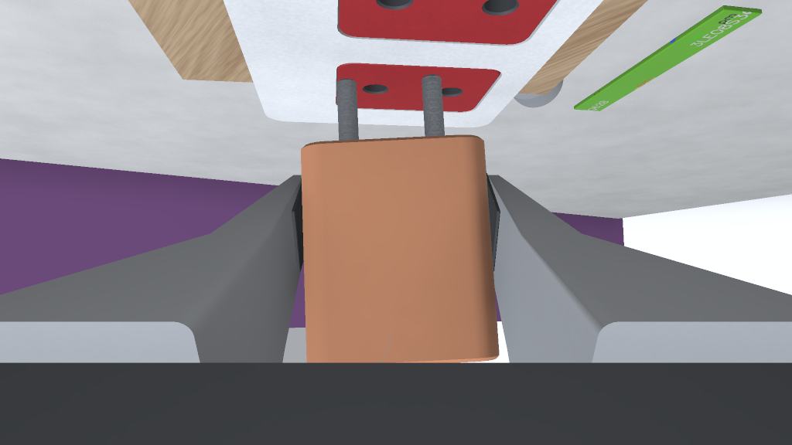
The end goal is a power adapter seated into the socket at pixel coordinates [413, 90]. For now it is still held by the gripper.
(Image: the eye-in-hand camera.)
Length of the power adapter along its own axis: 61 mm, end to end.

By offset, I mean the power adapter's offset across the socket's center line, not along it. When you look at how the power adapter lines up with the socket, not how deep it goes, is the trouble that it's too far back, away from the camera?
No
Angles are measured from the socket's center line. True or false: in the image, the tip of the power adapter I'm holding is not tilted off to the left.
False
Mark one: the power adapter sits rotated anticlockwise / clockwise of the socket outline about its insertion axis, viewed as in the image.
anticlockwise
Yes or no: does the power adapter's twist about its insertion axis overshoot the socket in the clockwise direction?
No
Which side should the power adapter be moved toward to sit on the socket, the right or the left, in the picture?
right
